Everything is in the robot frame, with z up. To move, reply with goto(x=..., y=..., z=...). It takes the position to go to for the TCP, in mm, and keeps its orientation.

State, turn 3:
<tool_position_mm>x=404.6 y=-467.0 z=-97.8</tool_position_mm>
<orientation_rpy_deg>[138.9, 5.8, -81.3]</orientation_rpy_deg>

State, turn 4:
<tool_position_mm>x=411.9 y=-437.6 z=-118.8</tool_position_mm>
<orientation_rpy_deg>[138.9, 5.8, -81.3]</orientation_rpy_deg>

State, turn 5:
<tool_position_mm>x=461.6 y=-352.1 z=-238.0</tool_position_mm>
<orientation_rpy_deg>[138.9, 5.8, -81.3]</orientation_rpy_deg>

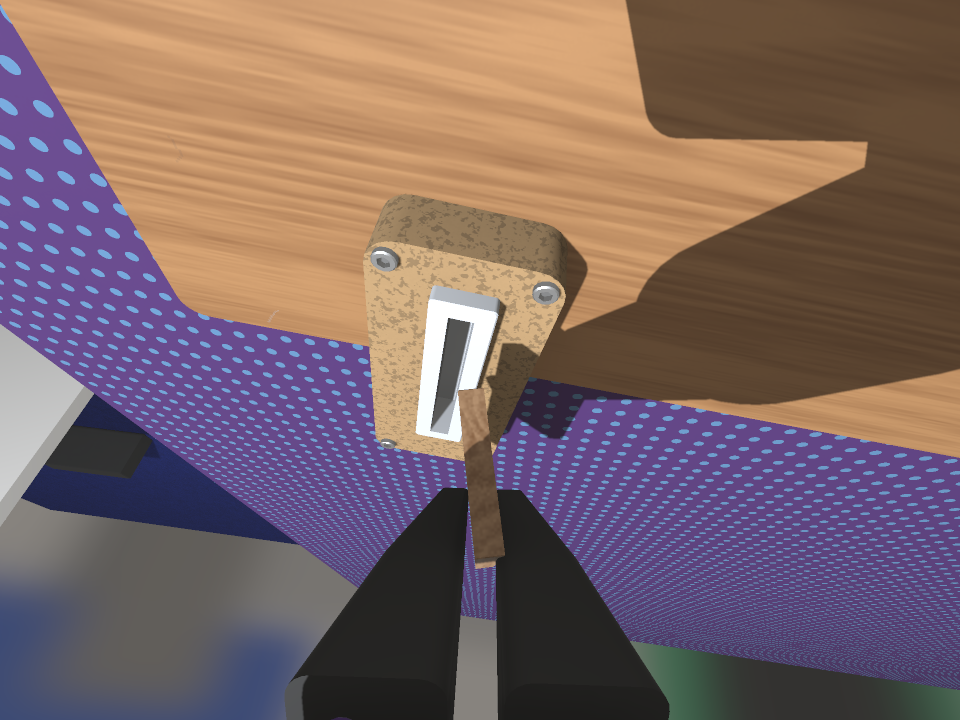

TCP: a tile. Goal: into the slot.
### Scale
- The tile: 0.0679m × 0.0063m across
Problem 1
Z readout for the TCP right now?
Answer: -238.0 mm
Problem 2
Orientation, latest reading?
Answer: [138.9, 5.8, -81.3]
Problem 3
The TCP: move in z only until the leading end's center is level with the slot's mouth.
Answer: goto(x=461.6, y=-352.1, z=-250.0)
